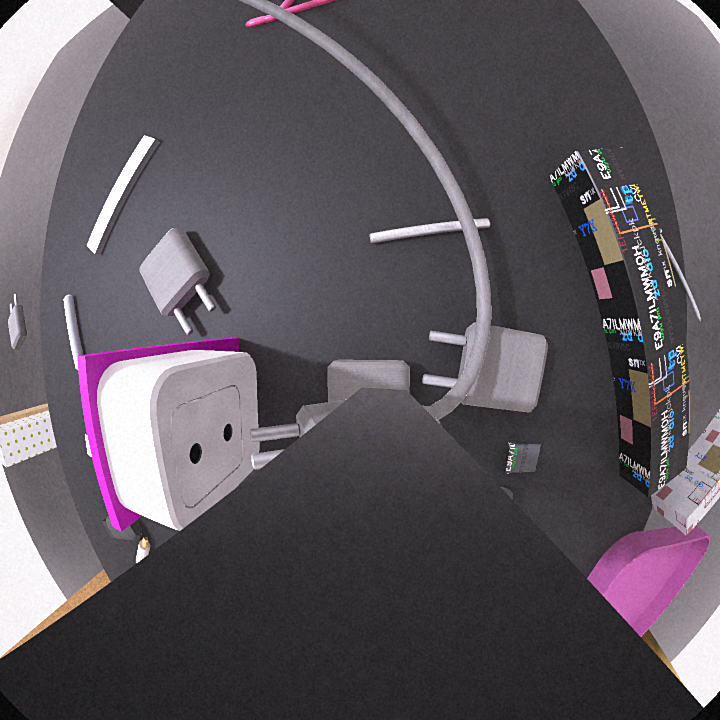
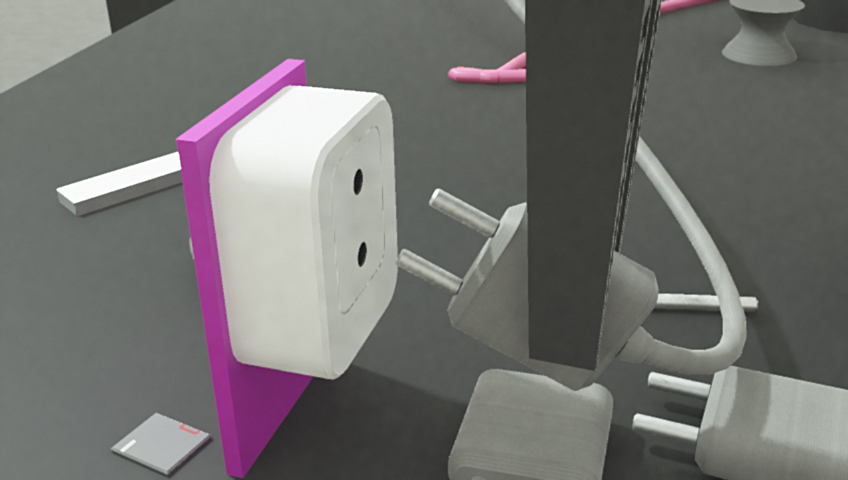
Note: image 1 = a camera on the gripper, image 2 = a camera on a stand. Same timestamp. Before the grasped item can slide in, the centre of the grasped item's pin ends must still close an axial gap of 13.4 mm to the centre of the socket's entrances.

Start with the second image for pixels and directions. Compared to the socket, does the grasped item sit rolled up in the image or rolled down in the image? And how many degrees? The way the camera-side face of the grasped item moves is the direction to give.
2° down
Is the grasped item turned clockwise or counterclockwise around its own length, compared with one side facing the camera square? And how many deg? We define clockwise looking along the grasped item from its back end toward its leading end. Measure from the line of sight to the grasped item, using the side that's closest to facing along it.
34° counterclockwise
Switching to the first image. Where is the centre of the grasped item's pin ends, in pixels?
x=251, y=447
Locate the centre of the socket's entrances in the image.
x=213, y=442
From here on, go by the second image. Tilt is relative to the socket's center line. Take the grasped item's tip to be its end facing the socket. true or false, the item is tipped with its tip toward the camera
true
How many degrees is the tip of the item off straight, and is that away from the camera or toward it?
19°, toward the camera
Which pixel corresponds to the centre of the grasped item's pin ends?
x=415, y=226
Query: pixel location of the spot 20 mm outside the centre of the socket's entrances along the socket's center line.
x=442, y=229
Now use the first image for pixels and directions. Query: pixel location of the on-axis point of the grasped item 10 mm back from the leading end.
x=284, y=443
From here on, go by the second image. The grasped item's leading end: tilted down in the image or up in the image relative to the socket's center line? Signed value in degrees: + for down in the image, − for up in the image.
-21
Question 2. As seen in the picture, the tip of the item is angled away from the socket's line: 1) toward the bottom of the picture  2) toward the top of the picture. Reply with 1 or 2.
2
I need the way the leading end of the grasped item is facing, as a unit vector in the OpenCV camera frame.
[-0.88, -0.47, -0.05]
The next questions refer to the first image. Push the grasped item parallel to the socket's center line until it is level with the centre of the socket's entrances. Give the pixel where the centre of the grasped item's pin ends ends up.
x=213, y=440
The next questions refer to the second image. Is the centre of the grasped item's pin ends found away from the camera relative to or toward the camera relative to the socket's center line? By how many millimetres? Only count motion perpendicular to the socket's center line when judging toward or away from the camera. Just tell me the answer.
0 mm
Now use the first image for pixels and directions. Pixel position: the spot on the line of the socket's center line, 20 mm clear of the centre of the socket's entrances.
x=270, y=452
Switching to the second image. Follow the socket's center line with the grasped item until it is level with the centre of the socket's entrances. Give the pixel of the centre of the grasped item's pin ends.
x=360, y=219
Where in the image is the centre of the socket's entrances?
x=360, y=218
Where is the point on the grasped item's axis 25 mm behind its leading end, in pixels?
x=510, y=277
